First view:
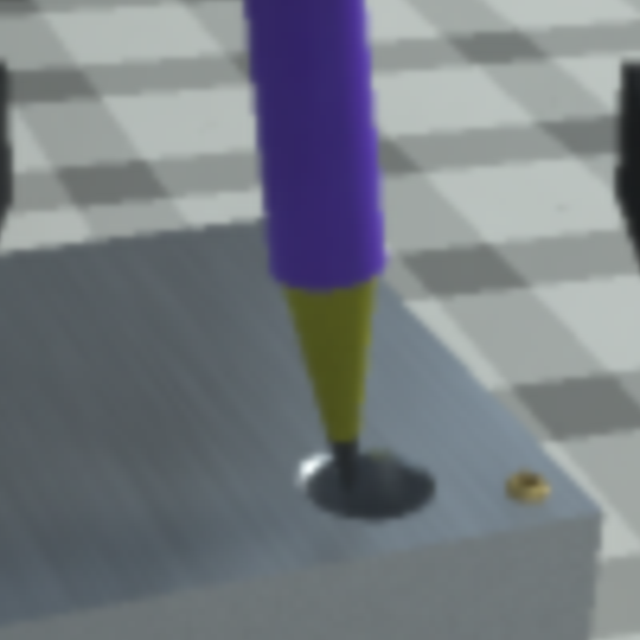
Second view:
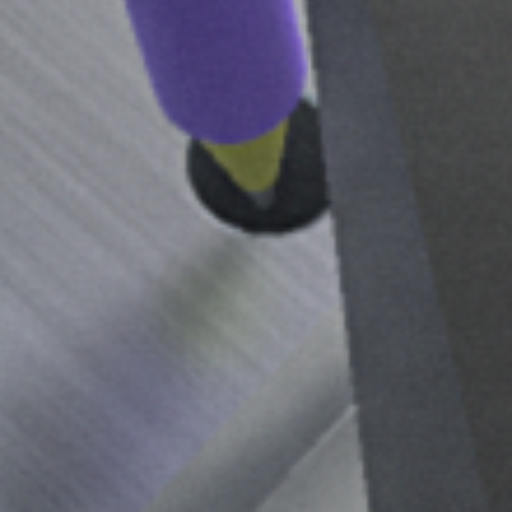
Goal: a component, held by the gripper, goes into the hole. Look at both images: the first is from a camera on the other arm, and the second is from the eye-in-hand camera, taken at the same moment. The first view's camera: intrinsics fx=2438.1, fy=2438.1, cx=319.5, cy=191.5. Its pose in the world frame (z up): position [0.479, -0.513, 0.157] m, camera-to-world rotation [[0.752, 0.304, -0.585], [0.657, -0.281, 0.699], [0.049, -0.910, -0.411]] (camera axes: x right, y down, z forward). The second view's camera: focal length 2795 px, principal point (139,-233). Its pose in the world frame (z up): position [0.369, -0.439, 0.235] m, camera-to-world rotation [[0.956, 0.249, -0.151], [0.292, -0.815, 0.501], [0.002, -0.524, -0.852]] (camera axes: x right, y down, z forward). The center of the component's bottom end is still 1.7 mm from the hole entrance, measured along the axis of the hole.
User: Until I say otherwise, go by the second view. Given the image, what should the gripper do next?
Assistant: Tilt the component's upper end 8° right, pivoting on its lower end. Shift the component 4 mm away from the camera. Then guide it straight in.
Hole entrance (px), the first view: (366,483)
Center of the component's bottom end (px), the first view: (347,487)
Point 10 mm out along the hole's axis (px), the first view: (372,393)
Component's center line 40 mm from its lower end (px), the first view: (312,88)
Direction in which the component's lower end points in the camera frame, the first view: [0.08, 0.93, 0.35]
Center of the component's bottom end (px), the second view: (264,201)
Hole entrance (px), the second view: (265,158)
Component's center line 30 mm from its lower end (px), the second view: (216,25)
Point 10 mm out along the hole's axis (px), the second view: (270,104)
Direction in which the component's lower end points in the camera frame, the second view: [0.14, 0.52, 0.84]
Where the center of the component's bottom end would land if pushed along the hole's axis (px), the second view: (263,210)
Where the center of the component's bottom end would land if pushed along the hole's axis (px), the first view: (346,503)
